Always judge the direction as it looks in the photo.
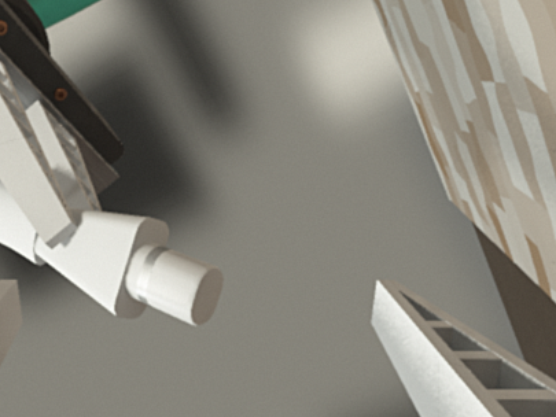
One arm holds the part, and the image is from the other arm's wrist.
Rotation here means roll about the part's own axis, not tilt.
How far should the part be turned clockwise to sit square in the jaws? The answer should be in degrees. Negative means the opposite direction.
21
